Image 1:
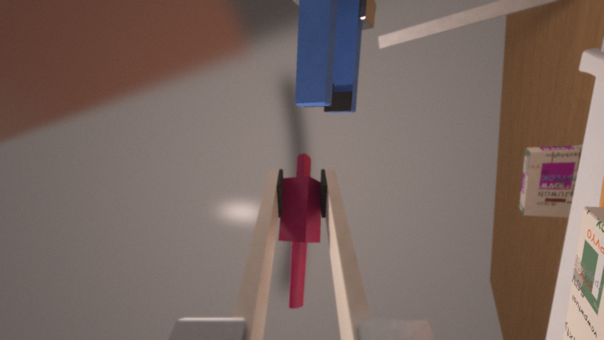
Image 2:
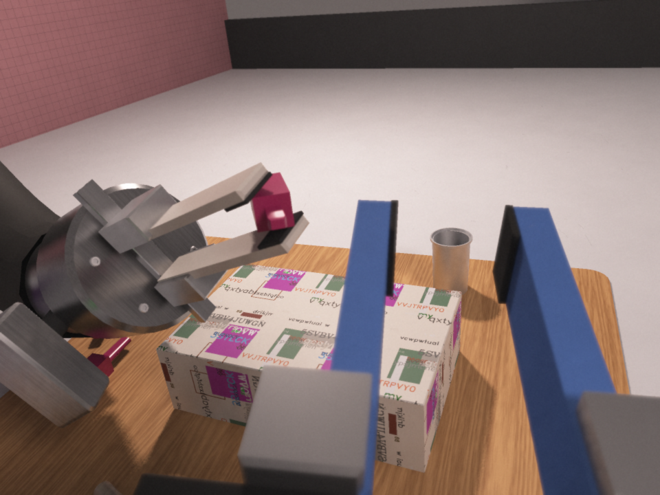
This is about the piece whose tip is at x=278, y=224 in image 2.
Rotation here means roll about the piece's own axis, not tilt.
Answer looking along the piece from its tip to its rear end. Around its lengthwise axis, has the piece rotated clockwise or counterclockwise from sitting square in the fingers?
Clockwise

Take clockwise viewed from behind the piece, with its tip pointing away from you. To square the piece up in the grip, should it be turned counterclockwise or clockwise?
Clockwise

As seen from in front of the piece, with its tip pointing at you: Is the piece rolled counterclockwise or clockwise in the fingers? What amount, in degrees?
Clockwise, 30°

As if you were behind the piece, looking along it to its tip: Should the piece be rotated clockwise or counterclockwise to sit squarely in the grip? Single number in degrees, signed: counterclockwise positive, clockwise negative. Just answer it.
-30
